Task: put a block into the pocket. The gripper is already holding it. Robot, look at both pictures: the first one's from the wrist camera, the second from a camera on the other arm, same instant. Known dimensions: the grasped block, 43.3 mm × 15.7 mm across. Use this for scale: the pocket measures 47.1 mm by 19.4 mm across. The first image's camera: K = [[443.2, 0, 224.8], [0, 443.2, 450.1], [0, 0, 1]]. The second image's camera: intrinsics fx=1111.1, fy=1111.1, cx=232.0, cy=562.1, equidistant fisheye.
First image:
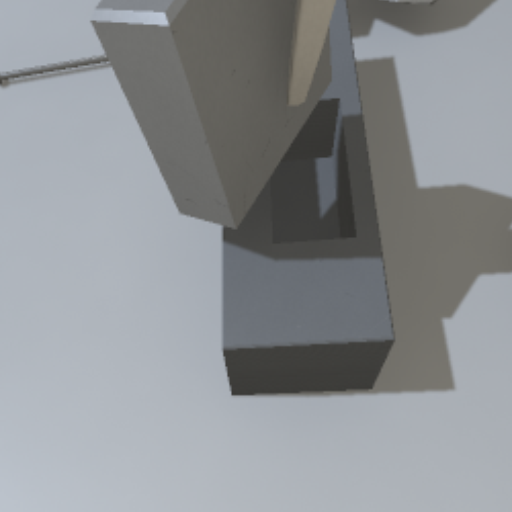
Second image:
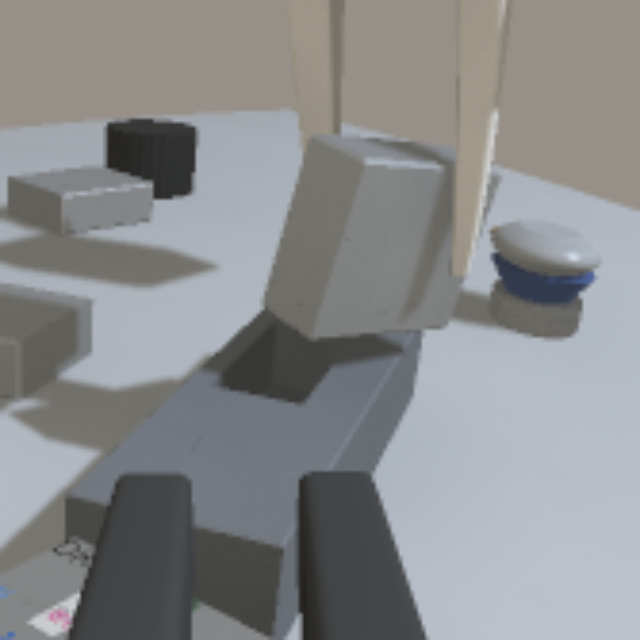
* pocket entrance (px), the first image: [308, 166]
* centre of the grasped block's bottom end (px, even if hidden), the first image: [256, 150]
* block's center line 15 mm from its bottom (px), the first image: [240, 81]
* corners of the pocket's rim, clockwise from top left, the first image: [266, 105], [339, 97], [356, 237], [272, 243]
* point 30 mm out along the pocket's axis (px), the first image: [320, 19]
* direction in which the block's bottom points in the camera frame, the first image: [0.27, 0.31, 0.91]
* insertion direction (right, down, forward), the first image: [0.10, 0.32, 0.94]
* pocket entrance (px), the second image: [288, 357]
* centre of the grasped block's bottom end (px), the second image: [357, 319]
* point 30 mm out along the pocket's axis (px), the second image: [303, 224]
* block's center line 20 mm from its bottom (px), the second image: [385, 235]
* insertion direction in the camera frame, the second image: [-0.08, 0.85, 0.52]
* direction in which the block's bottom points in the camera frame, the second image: [-0.24, 0.79, 0.56]
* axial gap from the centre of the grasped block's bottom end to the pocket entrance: 9.7 mm
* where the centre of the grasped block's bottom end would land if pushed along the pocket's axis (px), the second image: [351, 361]
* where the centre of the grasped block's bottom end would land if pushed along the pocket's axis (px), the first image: [258, 187]

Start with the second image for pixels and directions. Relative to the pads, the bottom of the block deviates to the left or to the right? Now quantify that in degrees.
16° left

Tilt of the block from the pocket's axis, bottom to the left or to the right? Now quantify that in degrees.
10° left

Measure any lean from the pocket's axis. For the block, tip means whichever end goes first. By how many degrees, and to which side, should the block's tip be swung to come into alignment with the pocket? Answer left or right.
10 degrees, right

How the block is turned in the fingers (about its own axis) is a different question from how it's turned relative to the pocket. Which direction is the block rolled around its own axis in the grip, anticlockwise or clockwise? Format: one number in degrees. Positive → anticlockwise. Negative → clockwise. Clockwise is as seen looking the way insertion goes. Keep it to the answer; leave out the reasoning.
-32

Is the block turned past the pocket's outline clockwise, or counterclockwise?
clockwise

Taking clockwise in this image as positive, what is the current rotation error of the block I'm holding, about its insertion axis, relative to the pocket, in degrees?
+32°

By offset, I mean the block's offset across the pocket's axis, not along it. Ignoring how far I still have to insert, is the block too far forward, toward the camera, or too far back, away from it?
It's too far back.

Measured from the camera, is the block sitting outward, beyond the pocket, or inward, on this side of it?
Outward

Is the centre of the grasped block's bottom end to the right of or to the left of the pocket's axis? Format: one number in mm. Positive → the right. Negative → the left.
13.7

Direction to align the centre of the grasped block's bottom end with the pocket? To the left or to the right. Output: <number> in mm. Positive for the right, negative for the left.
-13.7

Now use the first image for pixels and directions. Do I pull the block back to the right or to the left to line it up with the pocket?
right
